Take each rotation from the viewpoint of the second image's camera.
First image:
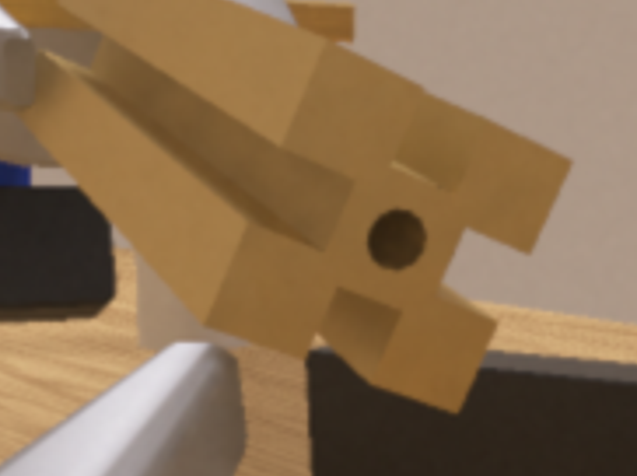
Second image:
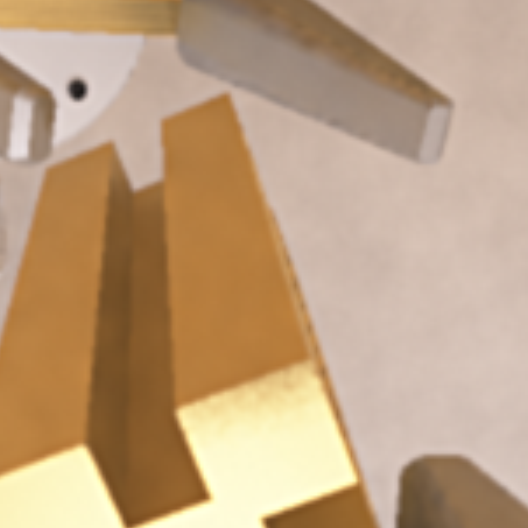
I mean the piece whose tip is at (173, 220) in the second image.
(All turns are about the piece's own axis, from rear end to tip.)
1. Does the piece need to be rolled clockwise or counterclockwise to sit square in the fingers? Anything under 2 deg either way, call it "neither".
Clockwise

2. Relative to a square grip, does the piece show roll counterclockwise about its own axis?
Yes
